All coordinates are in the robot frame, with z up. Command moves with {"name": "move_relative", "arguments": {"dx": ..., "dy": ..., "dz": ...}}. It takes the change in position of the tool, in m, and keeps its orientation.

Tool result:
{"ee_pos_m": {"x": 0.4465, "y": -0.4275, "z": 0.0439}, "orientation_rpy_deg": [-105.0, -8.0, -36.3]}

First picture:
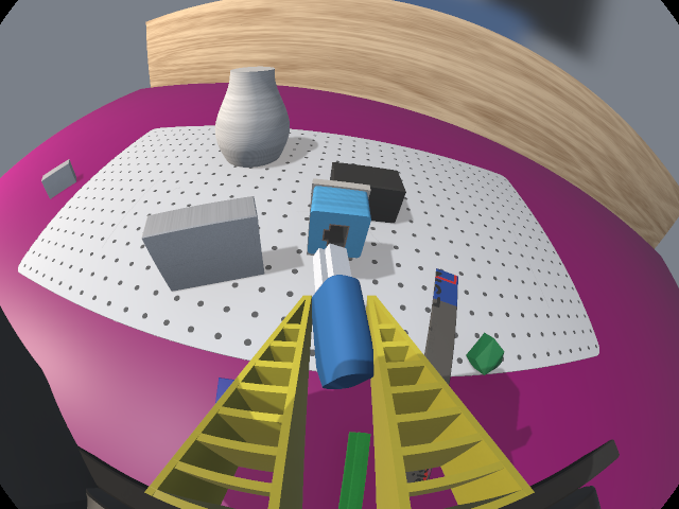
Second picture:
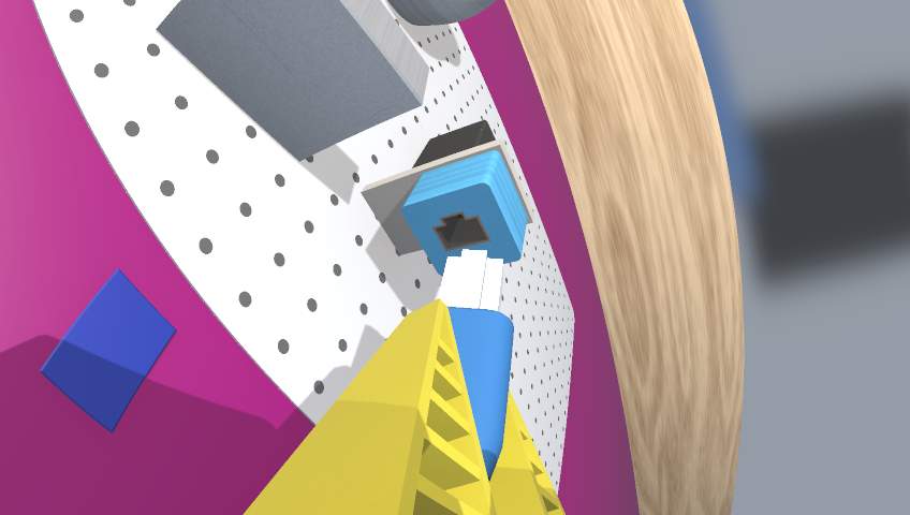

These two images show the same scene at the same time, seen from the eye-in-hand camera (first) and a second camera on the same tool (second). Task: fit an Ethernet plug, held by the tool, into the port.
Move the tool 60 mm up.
{"name": "move_relative", "arguments": {"dx": 0.0000, "dy": 0.0000, "dz": 0.0600}}
